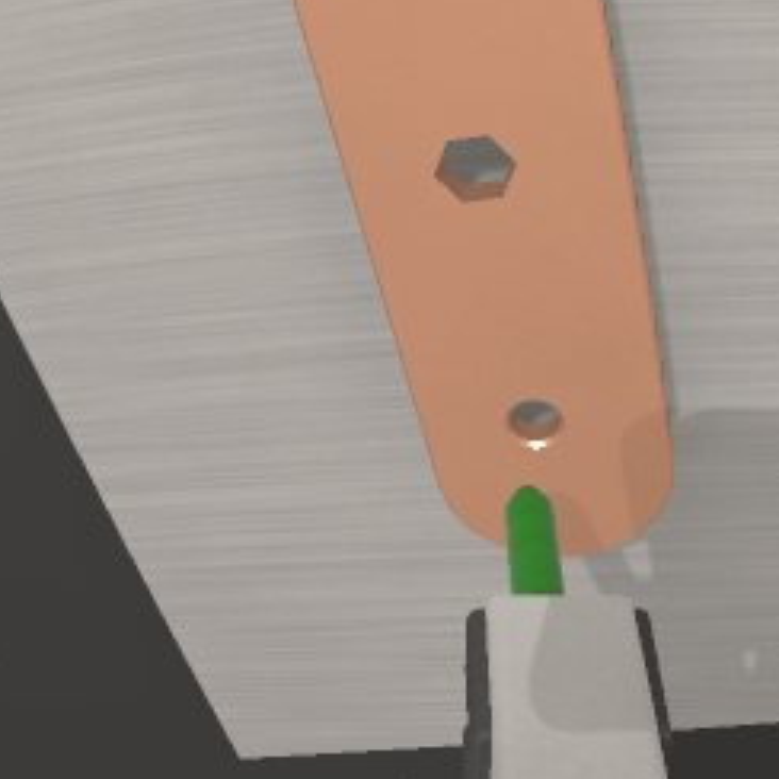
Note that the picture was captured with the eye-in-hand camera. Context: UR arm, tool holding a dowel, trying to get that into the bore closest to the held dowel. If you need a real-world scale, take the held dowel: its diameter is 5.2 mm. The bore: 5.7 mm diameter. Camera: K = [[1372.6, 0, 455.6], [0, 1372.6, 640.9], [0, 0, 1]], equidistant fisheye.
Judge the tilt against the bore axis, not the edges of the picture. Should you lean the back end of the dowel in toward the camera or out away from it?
away
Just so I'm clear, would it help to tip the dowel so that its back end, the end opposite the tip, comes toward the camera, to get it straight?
No
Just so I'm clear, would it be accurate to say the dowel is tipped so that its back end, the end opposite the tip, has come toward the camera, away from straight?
Yes
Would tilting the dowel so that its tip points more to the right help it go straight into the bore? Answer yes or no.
yes
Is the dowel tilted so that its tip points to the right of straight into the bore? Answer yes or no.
no
